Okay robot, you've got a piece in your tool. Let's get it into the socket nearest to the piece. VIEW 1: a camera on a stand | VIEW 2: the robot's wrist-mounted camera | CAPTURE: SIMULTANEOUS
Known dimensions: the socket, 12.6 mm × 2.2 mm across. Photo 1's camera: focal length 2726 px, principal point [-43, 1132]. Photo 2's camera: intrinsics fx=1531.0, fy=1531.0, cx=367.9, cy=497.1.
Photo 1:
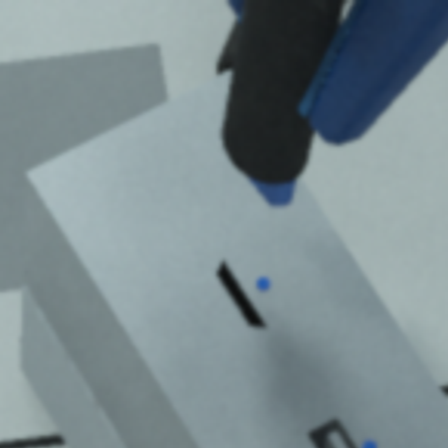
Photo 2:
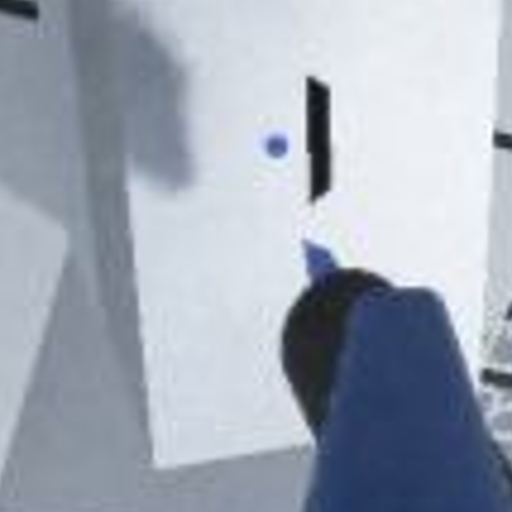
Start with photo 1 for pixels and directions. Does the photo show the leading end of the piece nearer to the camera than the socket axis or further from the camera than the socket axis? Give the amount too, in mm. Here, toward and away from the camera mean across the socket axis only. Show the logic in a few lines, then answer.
Photo 1: tip at [257, 182], socket at [239, 296]
Photo 2: tip at [320, 293], socket at [319, 140]
Let g be the gap along the axis, d the offset away from photo 1's camera, and s the offset to the right in photo 1
s ≈ 0.2 mm
In photo 1 it looks 14.9 mm out along the axis: 0.52 g + 0.85 d = 14.9
In photo 2 it looks -7.1 mm across the axis (right is positive): -0.94 d - 0.35 s = -7.1
Solving: g = 16.4 mm, d = 7.5 mm
Answer: further, 7.5 mm
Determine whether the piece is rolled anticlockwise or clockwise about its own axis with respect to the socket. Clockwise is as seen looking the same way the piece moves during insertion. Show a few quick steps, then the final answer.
Across its tip, its midline runs from [236, 156] to [278, 208]
Matched to the socket, that would run from [239, 154] to [275, 210]
So it's rolled about 7° anticlockwise
Answer: anticlockwise
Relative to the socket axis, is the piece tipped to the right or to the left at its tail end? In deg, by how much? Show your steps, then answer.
Tip at [257, 182]
30 mm back along its center line: [286, 41]
If it were straight, that would be at [277, 40]
The difference has a component of 8.4 px to the right
At about 8.04 px/mm, that's 8.4 / 8.04 = 1.0 mm
Its tail end leans asin(1.0 / 30) = 2° that way, so its tip points to the left
Answer: right, 2°
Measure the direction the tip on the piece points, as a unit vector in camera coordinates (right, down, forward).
[-0.01, 0.25, 0.97]
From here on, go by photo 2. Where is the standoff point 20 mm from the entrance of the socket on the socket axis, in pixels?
[390, 241]
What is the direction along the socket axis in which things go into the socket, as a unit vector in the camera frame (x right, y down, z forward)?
[-0.30, -0.57, 0.76]
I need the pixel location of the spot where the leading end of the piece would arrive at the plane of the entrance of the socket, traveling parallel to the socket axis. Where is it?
[269, 207]
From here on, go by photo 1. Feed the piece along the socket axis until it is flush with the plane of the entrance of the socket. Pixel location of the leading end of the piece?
[247, 250]
